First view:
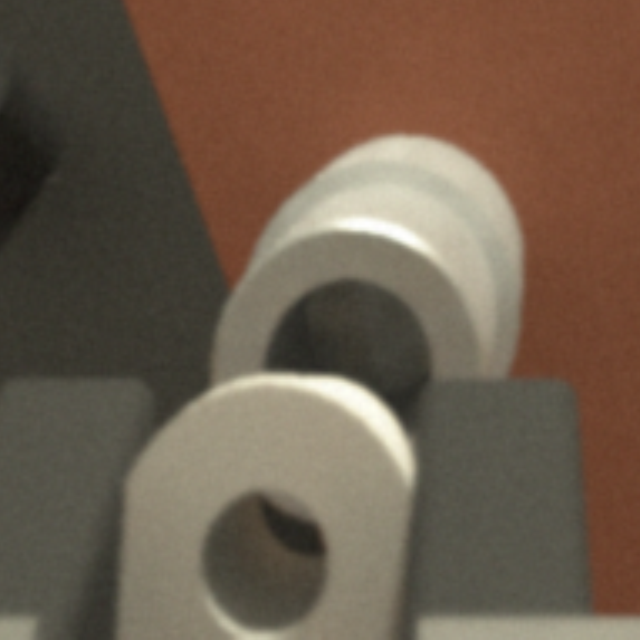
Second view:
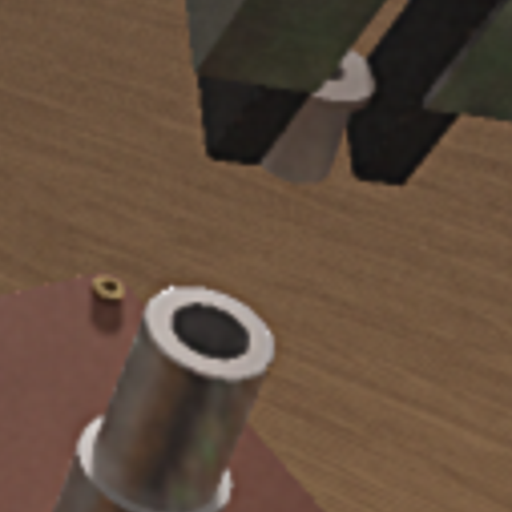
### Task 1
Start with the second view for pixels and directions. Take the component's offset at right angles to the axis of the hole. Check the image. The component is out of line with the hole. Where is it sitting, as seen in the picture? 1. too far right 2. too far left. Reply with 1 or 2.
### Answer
1
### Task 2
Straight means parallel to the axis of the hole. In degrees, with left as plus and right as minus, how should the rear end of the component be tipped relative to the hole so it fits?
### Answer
-3°
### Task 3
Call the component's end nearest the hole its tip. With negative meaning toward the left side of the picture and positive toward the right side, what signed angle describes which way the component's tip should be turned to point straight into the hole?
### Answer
-3°
